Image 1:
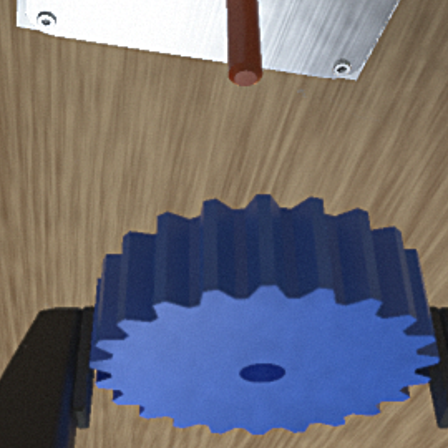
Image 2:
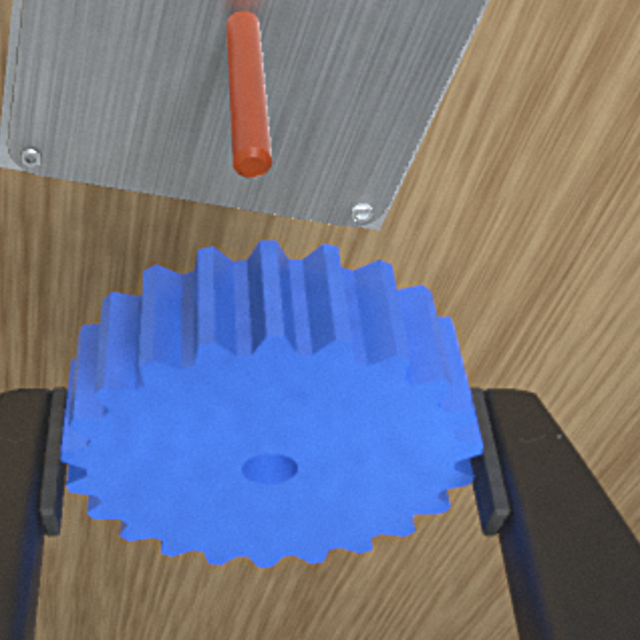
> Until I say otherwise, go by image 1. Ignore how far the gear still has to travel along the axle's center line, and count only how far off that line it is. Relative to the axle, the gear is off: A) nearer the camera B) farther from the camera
B

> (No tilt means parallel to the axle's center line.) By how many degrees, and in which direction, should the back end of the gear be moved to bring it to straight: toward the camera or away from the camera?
2°, away from the camera
